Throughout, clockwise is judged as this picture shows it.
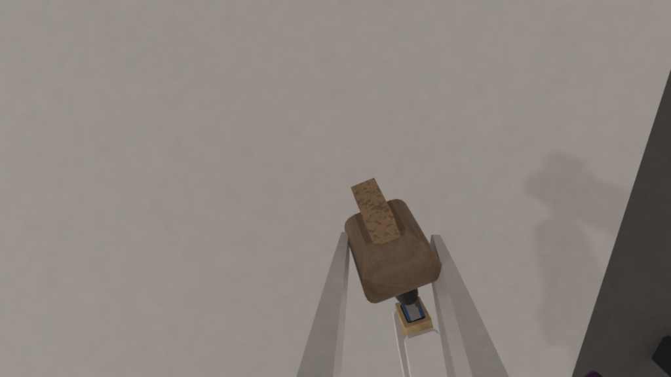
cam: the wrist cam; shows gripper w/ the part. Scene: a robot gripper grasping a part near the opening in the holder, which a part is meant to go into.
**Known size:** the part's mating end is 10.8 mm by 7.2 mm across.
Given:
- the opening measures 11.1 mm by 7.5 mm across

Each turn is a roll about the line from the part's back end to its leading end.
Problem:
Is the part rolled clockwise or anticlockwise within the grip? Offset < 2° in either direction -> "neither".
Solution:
Anticlockwise
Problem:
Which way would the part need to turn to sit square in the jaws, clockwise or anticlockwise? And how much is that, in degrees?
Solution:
Clockwise, 16°
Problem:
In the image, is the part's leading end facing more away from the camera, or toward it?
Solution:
Away
